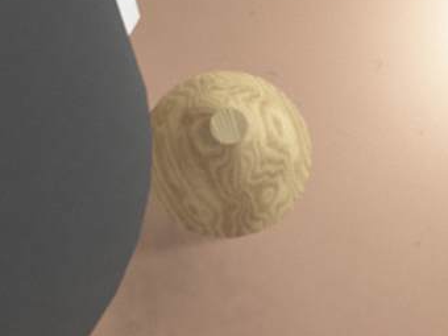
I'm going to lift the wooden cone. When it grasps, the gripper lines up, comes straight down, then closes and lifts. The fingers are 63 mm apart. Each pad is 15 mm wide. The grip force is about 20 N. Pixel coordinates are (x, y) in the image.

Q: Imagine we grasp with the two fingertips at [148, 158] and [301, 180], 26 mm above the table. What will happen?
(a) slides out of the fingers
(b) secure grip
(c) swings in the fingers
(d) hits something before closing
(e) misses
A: a
